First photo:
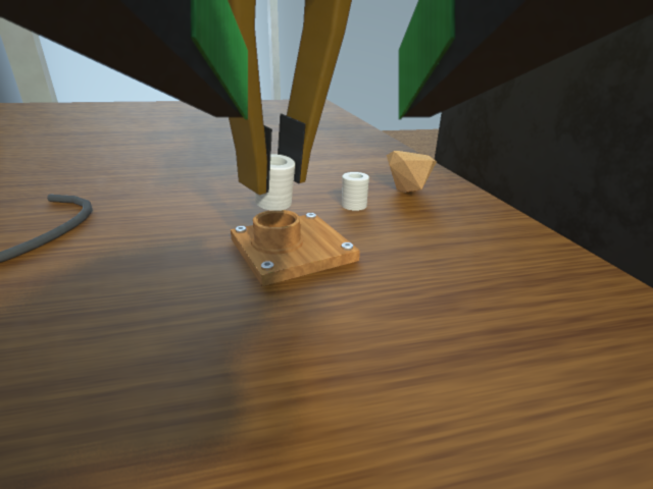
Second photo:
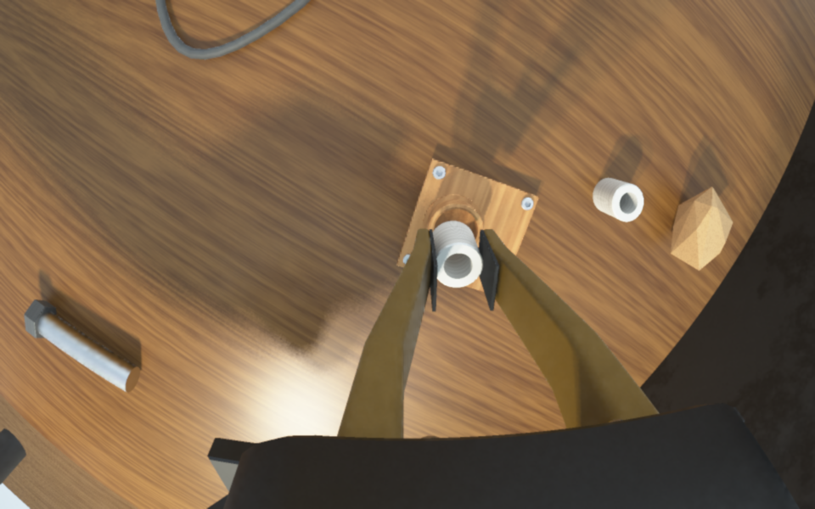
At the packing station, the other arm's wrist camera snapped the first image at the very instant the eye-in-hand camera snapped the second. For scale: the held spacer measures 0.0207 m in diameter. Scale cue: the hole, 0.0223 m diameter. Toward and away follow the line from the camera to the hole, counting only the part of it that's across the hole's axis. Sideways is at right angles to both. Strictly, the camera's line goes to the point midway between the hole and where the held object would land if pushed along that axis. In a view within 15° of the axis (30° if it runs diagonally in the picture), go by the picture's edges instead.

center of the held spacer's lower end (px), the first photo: [273, 201]
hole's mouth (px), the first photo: [276, 218]
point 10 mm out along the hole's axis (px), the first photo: [275, 202]
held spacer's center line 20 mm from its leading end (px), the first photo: [275, 169]
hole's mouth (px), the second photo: [456, 231]
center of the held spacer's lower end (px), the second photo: [452, 241]
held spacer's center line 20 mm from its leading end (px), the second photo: [457, 261]
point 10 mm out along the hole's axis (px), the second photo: [458, 236]
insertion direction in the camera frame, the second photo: [0.01, -0.30, 0.95]
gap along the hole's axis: 12.1 mm
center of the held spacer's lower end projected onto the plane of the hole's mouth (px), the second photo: [449, 235]
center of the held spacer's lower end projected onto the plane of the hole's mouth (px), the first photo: [274, 220]

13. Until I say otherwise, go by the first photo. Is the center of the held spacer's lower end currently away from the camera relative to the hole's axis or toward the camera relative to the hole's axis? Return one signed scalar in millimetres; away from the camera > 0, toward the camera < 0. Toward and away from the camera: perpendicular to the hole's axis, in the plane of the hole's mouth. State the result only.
-3.5

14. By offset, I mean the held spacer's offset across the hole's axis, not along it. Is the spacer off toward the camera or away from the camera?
toward the camera

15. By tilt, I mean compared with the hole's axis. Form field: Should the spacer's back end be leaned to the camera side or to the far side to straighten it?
The back end should be leaned 6.2° to the far side.

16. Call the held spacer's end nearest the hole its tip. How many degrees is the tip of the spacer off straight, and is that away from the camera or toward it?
6.2°, away from the camera

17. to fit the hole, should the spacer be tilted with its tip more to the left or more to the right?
right

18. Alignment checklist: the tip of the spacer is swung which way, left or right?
left

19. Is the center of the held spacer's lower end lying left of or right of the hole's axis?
left

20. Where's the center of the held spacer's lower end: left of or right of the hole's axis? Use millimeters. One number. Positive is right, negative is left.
-1.3
